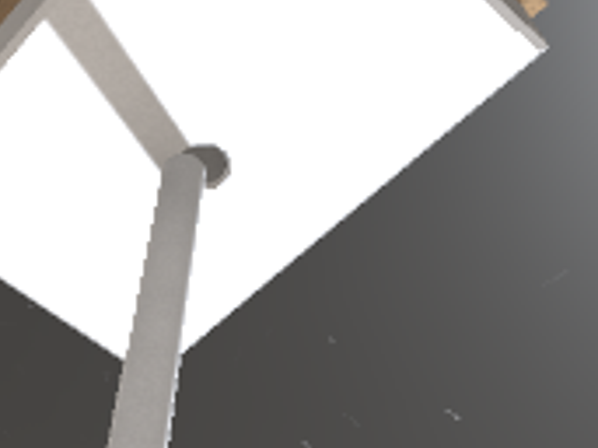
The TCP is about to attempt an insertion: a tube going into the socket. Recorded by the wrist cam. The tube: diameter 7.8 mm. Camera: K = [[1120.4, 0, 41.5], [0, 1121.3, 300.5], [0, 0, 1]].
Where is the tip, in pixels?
(183, 172)
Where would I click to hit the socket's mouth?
(204, 167)
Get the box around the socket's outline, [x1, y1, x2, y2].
[180, 146, 227, 186]
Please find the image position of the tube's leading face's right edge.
(205, 171)
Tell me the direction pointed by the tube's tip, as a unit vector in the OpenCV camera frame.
[0.19, -0.61, 0.77]
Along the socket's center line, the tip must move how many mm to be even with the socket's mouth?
0.6 mm
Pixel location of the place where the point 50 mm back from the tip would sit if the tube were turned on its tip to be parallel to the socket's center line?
(191, 356)
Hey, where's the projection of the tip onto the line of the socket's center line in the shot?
(204, 168)
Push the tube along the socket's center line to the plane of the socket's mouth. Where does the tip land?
(183, 170)
